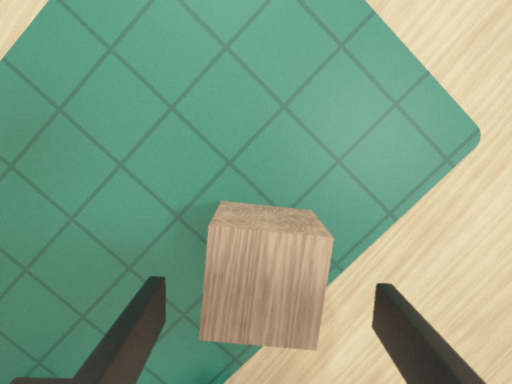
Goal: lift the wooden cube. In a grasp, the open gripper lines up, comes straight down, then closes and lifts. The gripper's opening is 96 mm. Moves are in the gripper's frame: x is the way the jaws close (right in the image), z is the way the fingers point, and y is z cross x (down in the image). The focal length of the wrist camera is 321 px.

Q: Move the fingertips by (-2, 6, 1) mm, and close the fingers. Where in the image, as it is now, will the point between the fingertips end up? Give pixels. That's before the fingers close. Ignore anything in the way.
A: (264, 311)

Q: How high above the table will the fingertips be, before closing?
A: 67 mm

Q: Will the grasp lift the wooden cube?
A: No

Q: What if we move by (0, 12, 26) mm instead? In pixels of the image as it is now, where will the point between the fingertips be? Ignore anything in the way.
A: (266, 298)

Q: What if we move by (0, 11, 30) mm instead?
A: (266, 291)

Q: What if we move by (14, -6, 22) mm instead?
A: (293, 271)

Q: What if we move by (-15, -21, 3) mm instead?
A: (239, 255)

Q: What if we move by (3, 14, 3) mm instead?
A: (273, 325)

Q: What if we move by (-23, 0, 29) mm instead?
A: (225, 273)
